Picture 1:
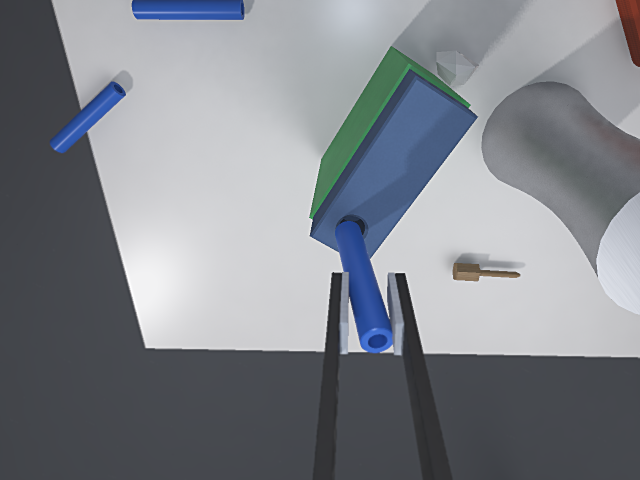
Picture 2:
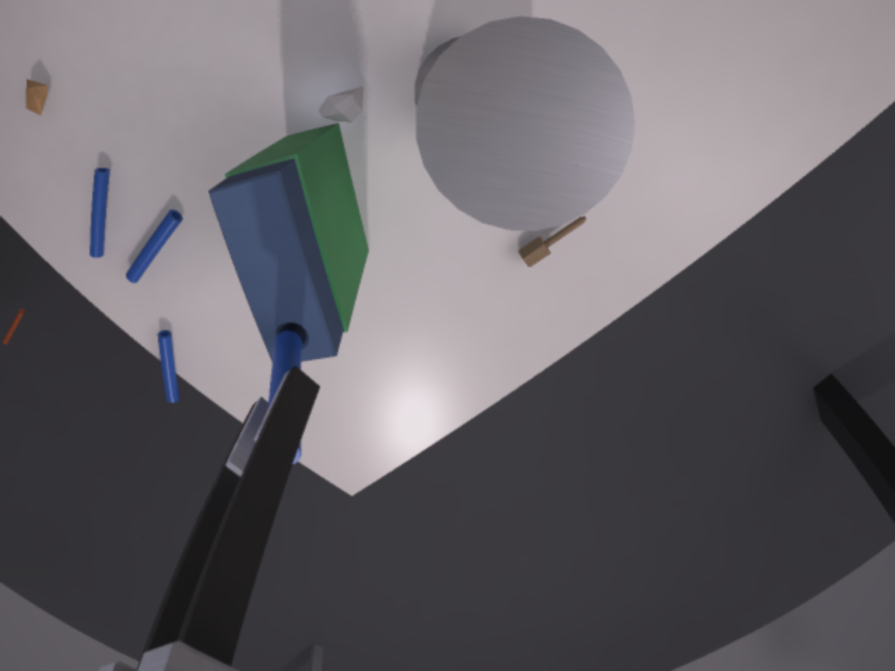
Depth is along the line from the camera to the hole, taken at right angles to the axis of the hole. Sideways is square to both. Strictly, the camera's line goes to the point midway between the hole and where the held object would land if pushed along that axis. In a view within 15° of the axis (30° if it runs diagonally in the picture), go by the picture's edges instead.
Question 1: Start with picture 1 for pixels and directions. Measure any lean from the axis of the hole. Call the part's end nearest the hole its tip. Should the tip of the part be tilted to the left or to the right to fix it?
The tip should be tilted to the right.
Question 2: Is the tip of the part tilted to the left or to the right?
The tip is tilted to the left.
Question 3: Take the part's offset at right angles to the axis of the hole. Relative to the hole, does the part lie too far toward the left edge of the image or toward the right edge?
It lies too far toward the left edge.
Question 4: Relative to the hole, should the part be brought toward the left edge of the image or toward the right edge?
It should be brought toward the right edge.
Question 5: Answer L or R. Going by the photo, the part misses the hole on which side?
L
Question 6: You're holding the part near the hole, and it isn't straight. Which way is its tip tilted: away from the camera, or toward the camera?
toward
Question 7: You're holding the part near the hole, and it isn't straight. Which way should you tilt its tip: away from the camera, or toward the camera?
away
